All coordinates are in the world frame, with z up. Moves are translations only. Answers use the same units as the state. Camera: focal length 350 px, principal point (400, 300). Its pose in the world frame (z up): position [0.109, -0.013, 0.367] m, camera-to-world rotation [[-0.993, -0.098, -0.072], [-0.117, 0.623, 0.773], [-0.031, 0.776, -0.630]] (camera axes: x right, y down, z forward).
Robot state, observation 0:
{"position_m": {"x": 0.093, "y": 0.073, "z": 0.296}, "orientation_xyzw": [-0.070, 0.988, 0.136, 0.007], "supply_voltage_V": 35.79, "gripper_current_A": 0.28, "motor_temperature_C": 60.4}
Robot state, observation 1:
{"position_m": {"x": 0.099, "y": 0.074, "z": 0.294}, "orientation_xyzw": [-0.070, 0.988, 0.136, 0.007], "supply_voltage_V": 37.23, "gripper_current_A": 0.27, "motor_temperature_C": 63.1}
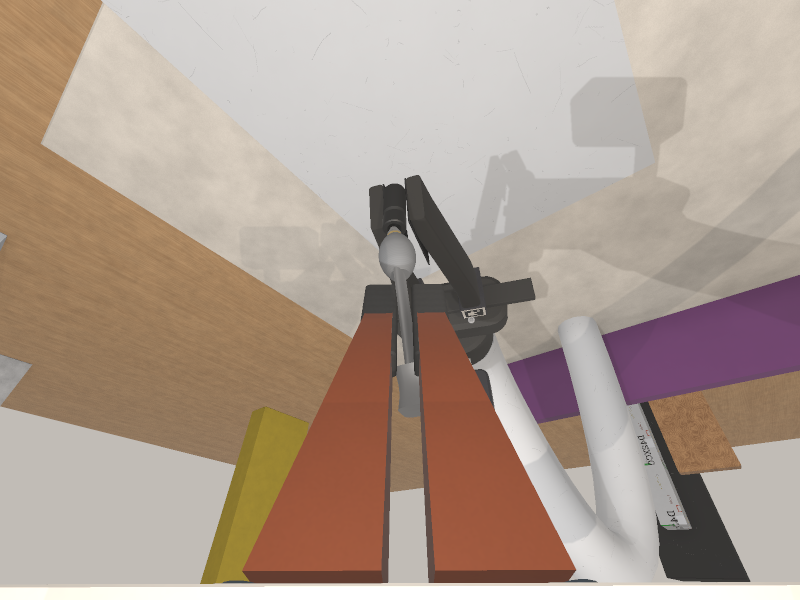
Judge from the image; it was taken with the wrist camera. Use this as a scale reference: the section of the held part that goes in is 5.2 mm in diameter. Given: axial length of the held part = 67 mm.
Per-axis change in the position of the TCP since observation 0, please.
{"x": 0.006, "y": 0.001, "z": -0.002}
